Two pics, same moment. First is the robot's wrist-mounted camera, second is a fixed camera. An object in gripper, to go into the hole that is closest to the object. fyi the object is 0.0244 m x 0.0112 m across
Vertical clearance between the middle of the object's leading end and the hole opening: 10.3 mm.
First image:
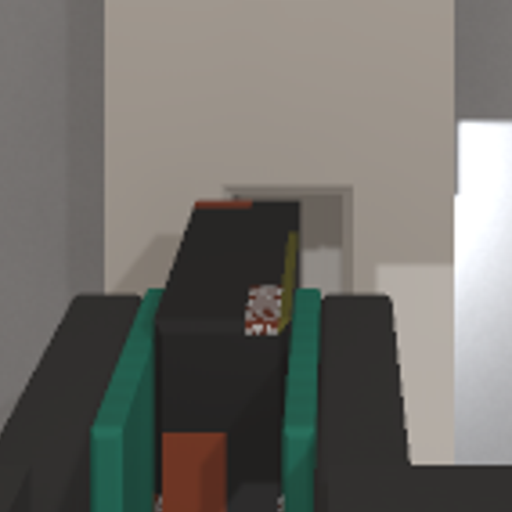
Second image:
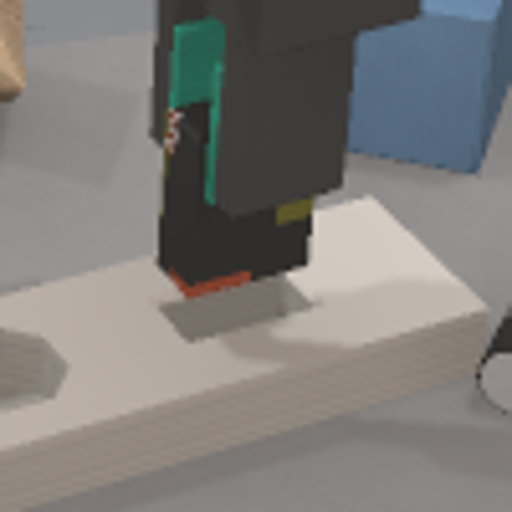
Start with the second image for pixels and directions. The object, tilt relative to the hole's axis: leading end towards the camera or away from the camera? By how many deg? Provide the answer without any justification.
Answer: 0.0 degrees
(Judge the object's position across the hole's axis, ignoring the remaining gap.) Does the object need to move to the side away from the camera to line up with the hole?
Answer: Yes
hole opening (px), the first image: (287, 309)
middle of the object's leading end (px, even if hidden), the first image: (249, 311)
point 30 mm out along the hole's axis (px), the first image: (274, 435)
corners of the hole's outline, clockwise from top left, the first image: (231, 197), (342, 197), (342, 421), (231, 421)
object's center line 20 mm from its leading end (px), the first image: (234, 395)
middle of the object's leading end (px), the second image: (232, 269)
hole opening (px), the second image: (236, 301)
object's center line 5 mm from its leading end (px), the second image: (234, 246)
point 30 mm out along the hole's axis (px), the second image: (247, 160)
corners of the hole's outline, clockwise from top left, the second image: (156, 300), (280, 266), (317, 302), (191, 338)
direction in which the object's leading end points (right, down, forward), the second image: [-0.07, 0.81, 0.58]
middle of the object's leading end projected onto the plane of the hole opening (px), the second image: (228, 317)
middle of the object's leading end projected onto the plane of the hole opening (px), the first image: (255, 276)
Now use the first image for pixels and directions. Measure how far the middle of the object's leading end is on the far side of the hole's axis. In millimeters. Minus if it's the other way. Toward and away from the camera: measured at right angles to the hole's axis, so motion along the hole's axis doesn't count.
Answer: -3
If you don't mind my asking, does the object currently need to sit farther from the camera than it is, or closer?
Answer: farther
